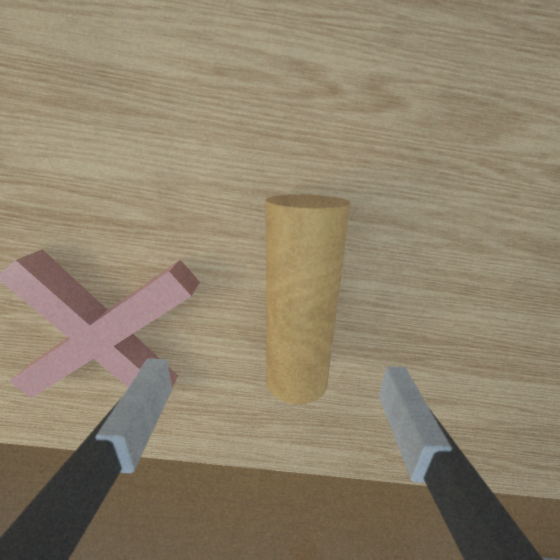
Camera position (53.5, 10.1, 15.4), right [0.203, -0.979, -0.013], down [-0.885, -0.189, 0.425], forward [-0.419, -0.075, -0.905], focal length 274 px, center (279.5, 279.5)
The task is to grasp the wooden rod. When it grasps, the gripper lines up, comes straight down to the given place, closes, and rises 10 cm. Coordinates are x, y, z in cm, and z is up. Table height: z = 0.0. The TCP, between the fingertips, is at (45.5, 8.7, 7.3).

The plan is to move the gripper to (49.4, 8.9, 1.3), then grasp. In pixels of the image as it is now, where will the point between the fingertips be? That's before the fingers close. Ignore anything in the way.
(288, 240)

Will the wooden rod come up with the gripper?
Yes

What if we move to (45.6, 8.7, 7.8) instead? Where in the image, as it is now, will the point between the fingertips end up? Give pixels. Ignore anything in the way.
(276, 387)

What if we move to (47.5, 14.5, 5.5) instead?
(146, 285)

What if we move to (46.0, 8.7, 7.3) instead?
(278, 369)

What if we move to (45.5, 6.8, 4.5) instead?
(315, 341)

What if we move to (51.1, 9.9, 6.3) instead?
(274, 228)

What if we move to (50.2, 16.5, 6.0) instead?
(77, 212)

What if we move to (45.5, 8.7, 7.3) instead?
(275, 379)

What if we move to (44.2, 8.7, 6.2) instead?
(270, 382)
